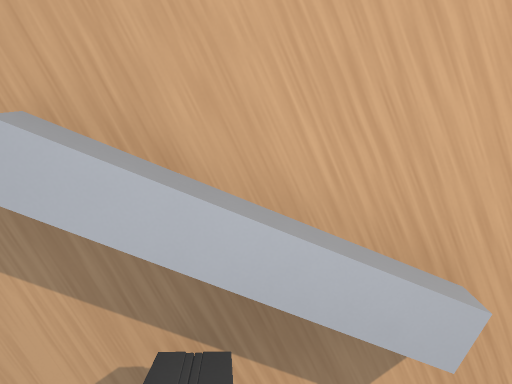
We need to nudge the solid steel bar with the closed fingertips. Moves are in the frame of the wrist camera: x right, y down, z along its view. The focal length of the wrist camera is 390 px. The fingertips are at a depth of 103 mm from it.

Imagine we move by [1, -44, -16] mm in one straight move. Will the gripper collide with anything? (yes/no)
yes

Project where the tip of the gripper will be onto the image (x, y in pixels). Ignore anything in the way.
[189, 203]

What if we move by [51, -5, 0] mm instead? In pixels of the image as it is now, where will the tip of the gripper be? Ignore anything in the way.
[387, 347]
